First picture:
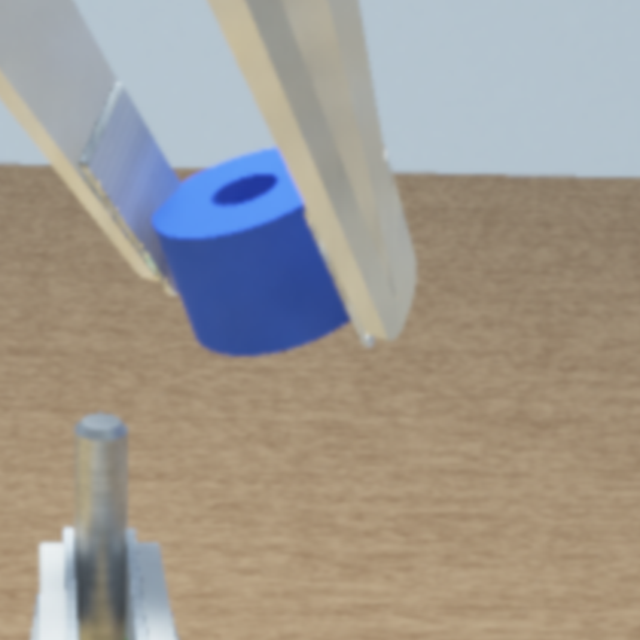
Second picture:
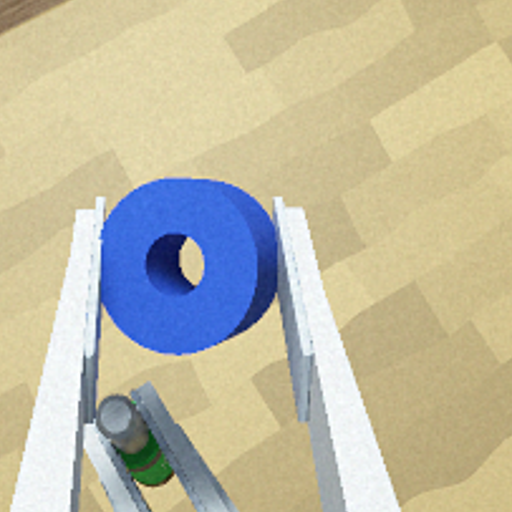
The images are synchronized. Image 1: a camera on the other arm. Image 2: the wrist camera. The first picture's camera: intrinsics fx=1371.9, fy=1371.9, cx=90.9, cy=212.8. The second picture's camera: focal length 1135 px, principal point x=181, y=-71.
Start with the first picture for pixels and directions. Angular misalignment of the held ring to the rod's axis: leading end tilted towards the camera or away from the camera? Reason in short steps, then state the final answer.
If it were straight, the held ring would be seen about 70° from end-on
It's seen about 64° from end-on
Its tail end leans 70 - 64 = 6° towards the camera, so its leading end points away from the camera
Answer: Away
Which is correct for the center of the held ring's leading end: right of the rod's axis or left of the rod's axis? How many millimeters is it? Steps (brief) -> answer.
Leading end at x=284, y=306, rod at x=101, y=421
Gap along the axis ≈ 10.4 mm
Pushed straight on, it lands at x=281, y=386
Its miss has a component of 178.7 px right
Scale that way ≈ 8.46 px/mm
Offset = 178.7 / 8.46 = 21.1 mm
Answer: Right, 21.1 mm
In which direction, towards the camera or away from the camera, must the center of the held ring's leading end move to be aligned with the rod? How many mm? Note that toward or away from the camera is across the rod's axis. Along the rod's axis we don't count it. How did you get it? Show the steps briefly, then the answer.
Leading end at x=284, y=306, rod at x=101, y=421
Gap along the axis ≈ 10.4 mm
Pushed straight on, it lands at x=281, y=386
Its miss has a component of 42.1 px away from the camera
Scale that way ≈ 3.46 px/mm
Offset = 42.1 / 3.46 = 12.2 mm
Answer: Towards, 12.2 mm
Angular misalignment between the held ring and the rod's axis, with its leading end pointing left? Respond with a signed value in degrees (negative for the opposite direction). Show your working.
Leading end at x=284, y=306
10 mm back along its center line: x=259, y=233
If it were straight, that would be at x=288, y=226
The difference has a component of 29.0 px left
At about 8.54 px/mm, that's 29.0 / 8.54 = 3.4 mm
Its tail end leans asin(3.4 / 10) = 20° that way, so its leading end points right
Answer: -20
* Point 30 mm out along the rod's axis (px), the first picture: x=102, y=168
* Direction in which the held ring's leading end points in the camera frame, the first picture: [0.34, 0.88, 0.34]
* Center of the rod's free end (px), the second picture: x=115, y=416
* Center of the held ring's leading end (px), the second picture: x=206, y=259
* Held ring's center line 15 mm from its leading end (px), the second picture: x=176, y=264
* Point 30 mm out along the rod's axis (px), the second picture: x=94, y=392
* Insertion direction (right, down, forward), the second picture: [0.04, 0.48, 0.88]
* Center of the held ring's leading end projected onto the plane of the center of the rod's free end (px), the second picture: x=207, y=274
